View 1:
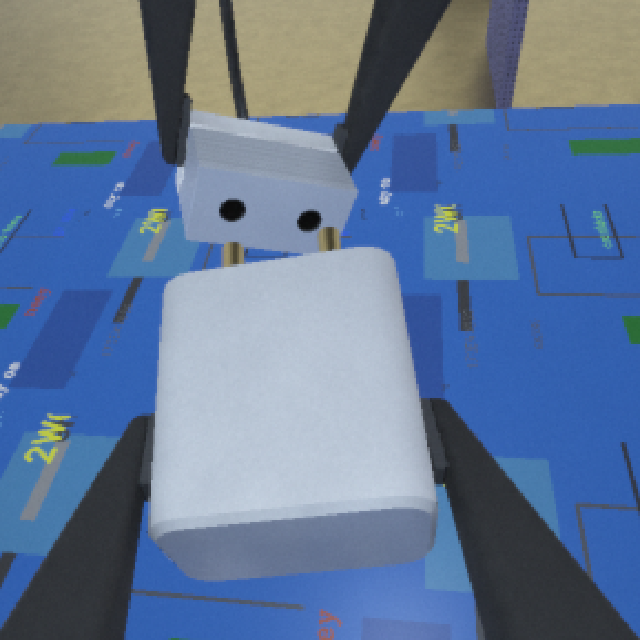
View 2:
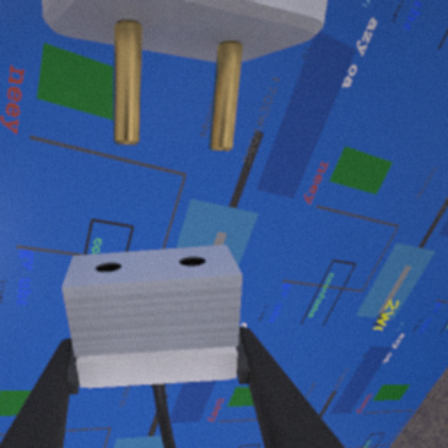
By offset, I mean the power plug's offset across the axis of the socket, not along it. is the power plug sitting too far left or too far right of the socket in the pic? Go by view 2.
too far right
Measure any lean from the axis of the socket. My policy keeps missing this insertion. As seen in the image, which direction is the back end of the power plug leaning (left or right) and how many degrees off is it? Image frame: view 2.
Right, 6 degrees
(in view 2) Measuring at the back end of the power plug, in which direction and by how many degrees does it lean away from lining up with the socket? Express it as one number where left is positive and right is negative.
-6°
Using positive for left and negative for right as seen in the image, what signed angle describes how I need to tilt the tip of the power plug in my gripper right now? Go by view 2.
-6°
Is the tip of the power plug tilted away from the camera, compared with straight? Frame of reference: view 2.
No
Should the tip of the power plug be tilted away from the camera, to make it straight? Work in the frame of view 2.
Yes
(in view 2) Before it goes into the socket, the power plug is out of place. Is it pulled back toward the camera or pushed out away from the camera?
Pulled back
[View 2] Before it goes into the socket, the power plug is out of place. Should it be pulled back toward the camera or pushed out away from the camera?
Pushed out
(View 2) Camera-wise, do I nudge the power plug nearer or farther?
farther
